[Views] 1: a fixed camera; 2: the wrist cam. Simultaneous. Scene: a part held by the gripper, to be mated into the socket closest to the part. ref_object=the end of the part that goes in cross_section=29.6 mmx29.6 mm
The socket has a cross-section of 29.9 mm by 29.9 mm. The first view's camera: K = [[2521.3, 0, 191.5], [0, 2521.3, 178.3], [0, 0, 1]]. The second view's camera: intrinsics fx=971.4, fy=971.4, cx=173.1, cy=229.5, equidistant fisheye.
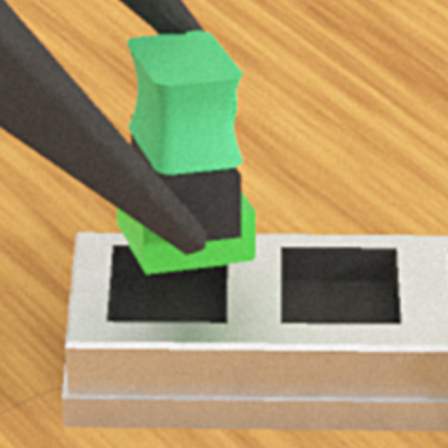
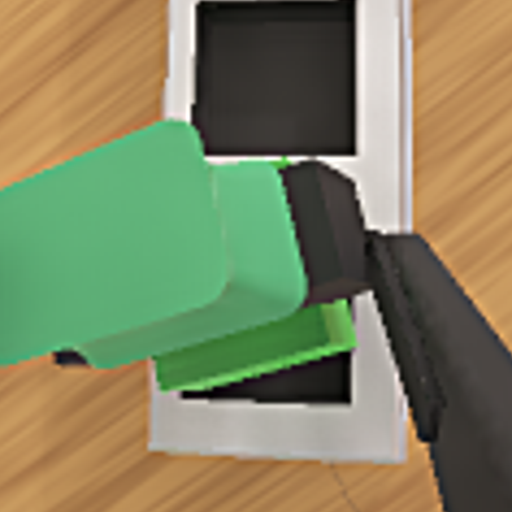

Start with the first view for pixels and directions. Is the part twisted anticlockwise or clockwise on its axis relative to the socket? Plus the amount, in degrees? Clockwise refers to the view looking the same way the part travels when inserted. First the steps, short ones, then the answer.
Across its tip, its midline runs from [133, 251] to [237, 239]
Matched to the socket, that would run from [131, 245] to [239, 245]
So it's rolled about 16° anticlockwise
Answer: 16° anticlockwise
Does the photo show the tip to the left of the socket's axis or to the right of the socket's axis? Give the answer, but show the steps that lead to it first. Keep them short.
Tip at [185, 245], socket at [168, 283]
Gap along the axis ≈ 13.3 mm
Pushed straight in, it lands at [186, 284]
Its miss has a component of 17.4 px to the right
Scale that way ≈ 3.79 px/mm
Offset = 17.4 / 3.79 = 4.6 mm
Answer: Right
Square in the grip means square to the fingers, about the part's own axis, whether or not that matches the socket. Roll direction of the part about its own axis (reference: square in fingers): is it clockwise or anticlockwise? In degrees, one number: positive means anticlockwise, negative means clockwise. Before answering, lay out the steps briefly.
Across its tip, its midline runs from [133, 251] to [237, 239]
Square in the fingers, that would run from [131, 245] to [239, 246]
So it's rolled about 17° anticlockwise
Answer: 17
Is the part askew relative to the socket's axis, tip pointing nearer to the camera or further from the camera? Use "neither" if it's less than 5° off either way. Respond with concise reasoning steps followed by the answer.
Tip at [185, 245]
50 mm back along its center line: [183, 65]
If it were straight, that would be at [183, 90]
The difference has a component of 31.0 px further from the camera
At about 2.34 px/mm, that's 31.0 / 2.34 = 13.2 mm
Its rear end leans asin(13.2 / 50) = 15° that way, so its tip points nearer to the camera
Answer: Nearer
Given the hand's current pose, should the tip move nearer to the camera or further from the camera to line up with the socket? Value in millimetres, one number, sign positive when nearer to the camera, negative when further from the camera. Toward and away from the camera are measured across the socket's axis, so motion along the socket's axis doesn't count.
-0.6
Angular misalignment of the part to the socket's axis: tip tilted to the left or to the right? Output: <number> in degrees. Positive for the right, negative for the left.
0
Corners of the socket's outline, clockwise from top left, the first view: [114, 246], [226, 247], [224, 321], [109, 320]
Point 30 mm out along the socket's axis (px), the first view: [166, 194]
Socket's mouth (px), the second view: [267, 316]
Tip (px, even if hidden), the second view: [259, 284]
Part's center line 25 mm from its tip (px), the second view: [188, 269]
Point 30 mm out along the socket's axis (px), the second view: [238, 305]
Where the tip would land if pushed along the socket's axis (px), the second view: [270, 290]
